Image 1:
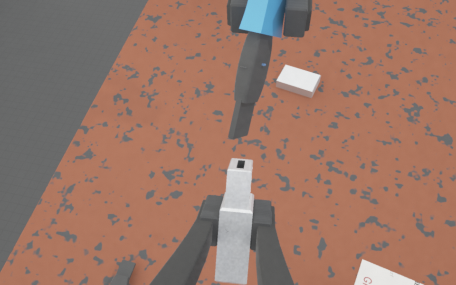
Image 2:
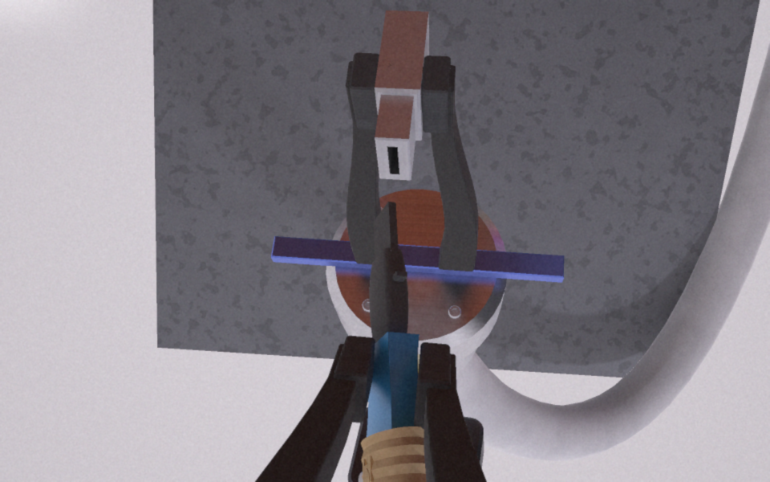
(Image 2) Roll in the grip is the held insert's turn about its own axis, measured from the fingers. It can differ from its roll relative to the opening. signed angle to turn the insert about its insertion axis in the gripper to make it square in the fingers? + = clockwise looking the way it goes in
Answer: -20°
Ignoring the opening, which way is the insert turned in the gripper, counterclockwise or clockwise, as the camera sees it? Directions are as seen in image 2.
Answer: It's turned clockwise in the gripper.
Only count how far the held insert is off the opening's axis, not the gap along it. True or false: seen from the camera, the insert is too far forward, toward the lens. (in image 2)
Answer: False
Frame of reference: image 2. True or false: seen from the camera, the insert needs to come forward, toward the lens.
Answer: True
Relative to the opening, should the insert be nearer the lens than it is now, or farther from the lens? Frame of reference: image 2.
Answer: Nearer
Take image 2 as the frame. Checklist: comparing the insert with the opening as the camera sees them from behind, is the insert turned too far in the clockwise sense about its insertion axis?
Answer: Yes
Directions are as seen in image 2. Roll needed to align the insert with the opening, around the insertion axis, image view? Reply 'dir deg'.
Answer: ccw 23
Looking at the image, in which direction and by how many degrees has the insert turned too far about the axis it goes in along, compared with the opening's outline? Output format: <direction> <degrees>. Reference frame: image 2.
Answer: clockwise 23
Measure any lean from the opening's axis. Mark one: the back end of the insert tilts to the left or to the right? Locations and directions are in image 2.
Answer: right
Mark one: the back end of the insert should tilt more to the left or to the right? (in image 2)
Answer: left
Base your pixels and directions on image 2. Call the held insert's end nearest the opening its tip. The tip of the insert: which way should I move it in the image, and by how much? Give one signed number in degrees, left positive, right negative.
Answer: -9°
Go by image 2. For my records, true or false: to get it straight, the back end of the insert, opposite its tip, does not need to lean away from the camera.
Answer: True
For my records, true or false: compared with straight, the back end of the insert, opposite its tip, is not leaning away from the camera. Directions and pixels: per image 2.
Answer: False
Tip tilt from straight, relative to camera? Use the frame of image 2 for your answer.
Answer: 2° toward the camera.
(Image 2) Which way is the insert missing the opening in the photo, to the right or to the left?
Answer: It's missing it to the left.
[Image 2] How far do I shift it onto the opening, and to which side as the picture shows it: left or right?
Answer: 0.7 mm to the right
